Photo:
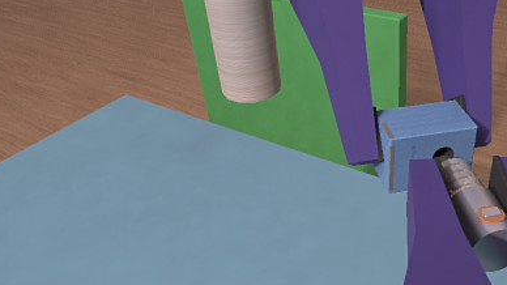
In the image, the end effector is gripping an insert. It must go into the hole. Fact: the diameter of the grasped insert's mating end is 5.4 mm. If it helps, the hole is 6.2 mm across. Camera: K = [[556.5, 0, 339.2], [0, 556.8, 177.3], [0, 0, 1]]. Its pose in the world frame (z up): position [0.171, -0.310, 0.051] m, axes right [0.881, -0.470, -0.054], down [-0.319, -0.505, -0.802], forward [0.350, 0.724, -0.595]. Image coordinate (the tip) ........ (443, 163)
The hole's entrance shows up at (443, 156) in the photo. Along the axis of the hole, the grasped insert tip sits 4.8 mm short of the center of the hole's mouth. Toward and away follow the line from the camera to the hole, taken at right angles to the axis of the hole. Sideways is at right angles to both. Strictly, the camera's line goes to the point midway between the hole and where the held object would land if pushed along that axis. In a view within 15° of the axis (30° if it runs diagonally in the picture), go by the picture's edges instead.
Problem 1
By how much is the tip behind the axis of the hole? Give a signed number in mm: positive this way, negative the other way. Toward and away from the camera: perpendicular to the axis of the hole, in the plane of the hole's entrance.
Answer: -2.2

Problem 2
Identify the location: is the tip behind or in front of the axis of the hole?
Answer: in front

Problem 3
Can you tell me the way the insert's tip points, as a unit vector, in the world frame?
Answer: [0.30, 0.95, 0.00]

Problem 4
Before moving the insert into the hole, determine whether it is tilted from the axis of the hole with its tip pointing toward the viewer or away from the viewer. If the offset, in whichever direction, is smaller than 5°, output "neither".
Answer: neither

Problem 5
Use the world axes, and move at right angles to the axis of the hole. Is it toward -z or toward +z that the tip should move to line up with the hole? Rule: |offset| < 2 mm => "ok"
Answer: ok

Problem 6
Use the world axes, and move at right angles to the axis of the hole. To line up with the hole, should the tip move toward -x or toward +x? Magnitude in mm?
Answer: 1.8 mm +x

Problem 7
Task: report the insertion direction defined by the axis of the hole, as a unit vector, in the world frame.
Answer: [0.26, 0.97, 0.00]

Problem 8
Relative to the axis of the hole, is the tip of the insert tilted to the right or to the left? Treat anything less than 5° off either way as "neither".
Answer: neither

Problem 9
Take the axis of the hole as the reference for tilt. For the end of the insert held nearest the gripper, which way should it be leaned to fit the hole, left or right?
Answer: right

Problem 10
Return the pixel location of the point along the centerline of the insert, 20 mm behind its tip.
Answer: (471, 208)

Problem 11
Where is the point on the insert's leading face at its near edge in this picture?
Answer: (439, 156)

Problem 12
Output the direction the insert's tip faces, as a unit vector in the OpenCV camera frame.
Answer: [-0.19, -0.58, 0.80]

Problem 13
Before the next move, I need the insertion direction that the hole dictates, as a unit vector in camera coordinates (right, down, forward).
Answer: [-0.23, -0.57, 0.79]

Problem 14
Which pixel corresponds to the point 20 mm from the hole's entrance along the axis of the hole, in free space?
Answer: (472, 199)

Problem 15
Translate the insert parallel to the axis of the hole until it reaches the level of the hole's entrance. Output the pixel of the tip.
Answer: (437, 153)

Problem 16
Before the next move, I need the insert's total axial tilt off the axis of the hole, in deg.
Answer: 2.5
